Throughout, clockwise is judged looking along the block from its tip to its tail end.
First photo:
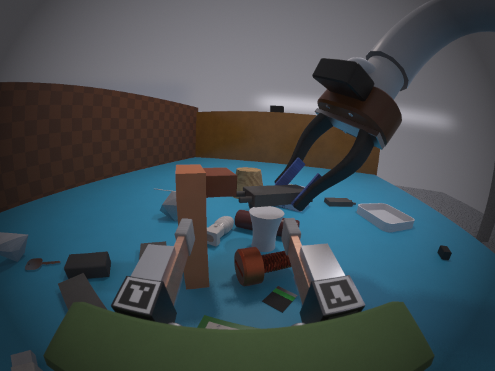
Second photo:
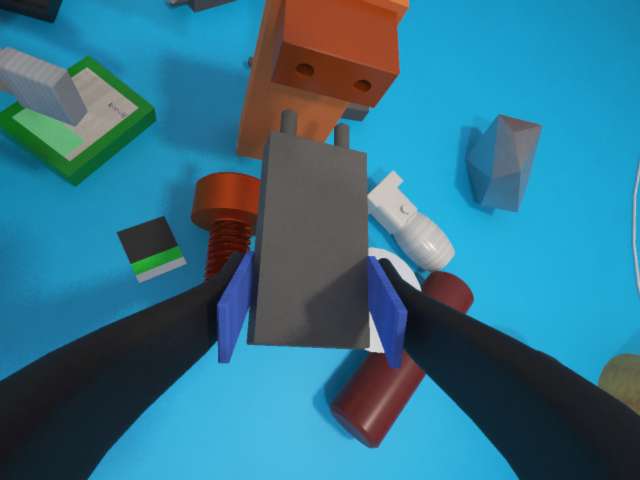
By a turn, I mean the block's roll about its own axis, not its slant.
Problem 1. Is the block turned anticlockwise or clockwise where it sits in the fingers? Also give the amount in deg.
Anticlockwise, 18°
